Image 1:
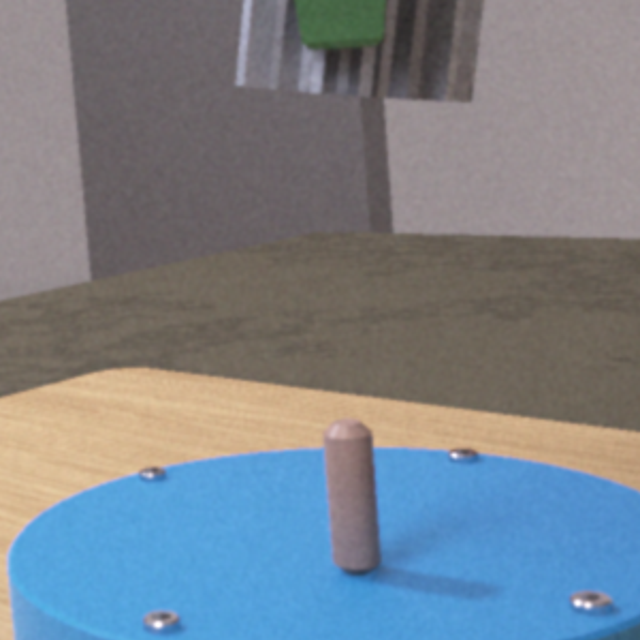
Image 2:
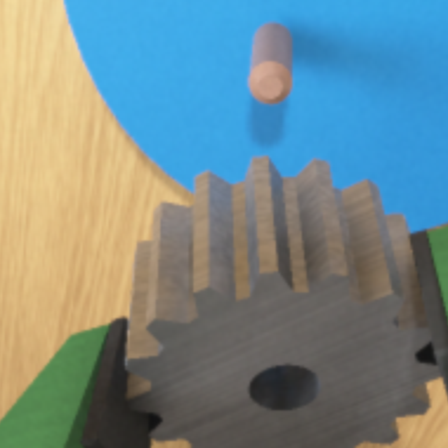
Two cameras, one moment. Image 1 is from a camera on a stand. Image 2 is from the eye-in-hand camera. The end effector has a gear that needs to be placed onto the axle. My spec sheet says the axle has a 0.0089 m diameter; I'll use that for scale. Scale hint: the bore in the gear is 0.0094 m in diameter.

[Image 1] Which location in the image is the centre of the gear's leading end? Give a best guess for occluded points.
(351, 93)
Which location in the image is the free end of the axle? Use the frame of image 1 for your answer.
(346, 421)
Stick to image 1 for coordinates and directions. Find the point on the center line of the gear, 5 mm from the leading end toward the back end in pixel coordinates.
(354, 65)
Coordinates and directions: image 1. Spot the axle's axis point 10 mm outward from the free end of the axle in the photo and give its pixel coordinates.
(342, 369)
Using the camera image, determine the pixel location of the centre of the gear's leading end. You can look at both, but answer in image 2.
(275, 273)
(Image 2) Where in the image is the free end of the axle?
(270, 86)
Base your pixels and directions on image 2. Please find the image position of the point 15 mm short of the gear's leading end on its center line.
(281, 348)
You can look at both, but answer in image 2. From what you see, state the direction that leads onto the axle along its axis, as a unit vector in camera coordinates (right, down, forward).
[0.01, -0.63, 0.77]
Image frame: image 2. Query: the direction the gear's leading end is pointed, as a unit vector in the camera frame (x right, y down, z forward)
[-0.06, -0.75, 0.66]
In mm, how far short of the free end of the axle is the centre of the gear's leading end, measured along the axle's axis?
61 mm
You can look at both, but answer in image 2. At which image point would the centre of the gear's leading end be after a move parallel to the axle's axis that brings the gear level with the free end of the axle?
(280, 109)
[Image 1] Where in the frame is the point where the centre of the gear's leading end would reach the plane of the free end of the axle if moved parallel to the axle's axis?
(375, 420)
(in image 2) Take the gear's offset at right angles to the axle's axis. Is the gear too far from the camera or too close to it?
Too far from the camera, by 5 mm.
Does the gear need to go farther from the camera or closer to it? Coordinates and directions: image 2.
Closer to the camera, by 5 mm.
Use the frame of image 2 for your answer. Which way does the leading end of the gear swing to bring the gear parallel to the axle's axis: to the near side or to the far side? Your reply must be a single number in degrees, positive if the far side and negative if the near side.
9
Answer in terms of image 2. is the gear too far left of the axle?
no
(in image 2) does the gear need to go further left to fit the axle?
yes
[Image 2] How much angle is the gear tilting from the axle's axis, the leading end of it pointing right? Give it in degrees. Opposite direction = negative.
-5
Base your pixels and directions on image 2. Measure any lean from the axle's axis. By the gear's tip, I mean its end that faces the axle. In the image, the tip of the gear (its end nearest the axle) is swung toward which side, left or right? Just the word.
left
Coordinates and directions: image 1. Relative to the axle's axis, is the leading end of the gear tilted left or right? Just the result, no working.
Left
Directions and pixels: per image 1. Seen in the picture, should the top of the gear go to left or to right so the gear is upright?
left
